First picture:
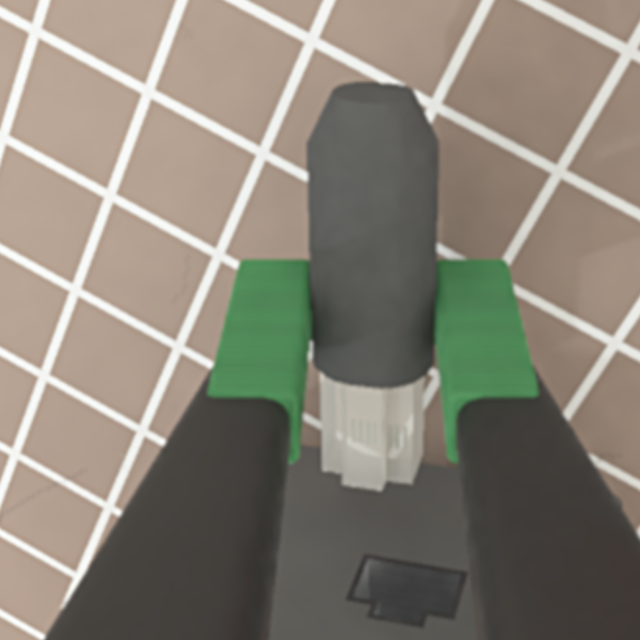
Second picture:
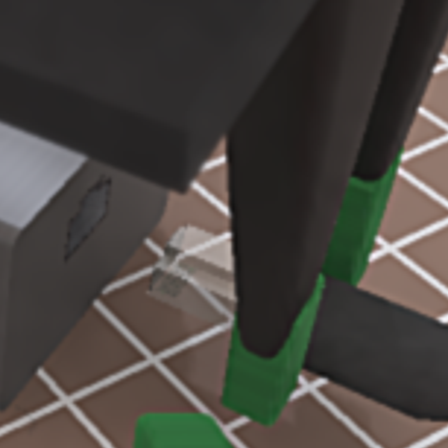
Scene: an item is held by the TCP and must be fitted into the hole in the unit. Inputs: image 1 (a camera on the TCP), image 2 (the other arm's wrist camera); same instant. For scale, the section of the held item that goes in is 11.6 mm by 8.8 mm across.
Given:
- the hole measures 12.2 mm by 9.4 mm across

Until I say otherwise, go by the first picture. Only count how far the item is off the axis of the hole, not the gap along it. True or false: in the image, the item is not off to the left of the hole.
False

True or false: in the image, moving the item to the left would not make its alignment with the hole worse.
False

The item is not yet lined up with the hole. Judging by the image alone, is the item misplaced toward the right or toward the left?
Toward the left

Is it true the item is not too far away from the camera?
No

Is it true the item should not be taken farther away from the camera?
Yes
